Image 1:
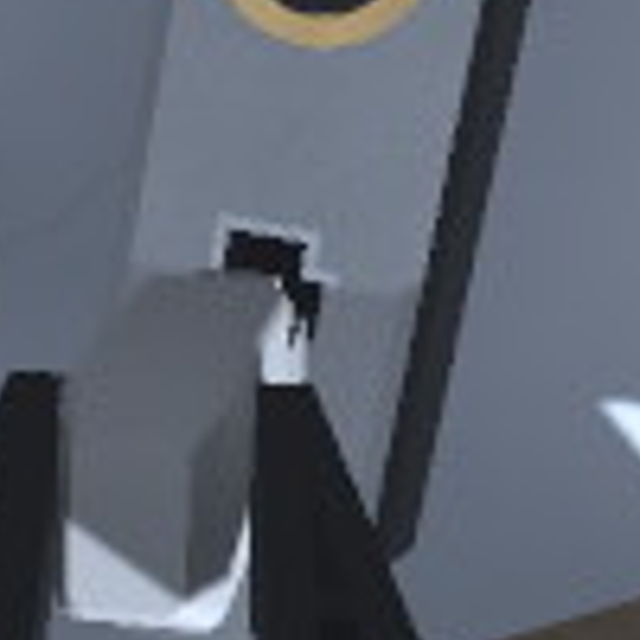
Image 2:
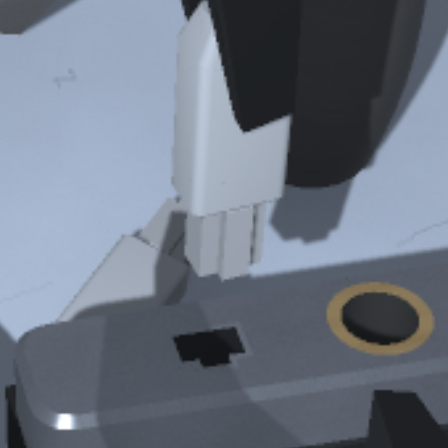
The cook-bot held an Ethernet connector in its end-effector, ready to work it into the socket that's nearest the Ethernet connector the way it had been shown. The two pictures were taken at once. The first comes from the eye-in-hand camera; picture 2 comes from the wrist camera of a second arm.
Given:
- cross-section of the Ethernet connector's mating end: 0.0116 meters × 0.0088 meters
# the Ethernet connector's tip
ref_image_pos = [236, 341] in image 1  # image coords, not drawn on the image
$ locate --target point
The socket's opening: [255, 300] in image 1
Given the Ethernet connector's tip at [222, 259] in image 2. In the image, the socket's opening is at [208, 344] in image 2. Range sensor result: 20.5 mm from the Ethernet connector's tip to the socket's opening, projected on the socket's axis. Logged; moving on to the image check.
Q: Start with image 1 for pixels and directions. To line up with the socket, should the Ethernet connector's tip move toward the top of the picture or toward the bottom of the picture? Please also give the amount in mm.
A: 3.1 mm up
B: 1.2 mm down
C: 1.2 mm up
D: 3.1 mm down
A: B
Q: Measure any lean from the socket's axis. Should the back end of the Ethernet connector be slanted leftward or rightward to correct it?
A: It should be slanted rightward.
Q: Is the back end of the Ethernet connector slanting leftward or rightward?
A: It slants leftward.
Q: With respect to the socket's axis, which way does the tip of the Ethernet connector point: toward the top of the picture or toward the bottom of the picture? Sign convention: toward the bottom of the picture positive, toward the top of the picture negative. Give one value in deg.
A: 0
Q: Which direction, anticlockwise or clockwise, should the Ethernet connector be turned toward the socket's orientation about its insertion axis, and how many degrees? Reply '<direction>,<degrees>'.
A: clockwise,7
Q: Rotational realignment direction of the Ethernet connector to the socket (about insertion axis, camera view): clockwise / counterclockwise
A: clockwise
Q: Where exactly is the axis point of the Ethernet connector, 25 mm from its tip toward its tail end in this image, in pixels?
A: [190, 421]
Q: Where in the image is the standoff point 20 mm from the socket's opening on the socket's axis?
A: [234, 354]
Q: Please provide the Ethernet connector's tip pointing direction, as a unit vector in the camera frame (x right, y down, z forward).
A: [0.20, -0.27, 0.94]
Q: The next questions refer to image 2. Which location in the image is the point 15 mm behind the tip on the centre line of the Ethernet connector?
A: [227, 190]
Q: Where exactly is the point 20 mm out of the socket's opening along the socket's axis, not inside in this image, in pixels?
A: [215, 262]
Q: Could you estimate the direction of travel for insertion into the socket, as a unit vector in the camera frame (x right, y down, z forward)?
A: [0.03, 0.69, 0.72]
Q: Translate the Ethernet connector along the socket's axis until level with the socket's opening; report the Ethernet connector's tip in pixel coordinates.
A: [215, 343]
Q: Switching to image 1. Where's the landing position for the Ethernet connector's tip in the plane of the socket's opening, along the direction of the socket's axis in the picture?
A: [258, 287]
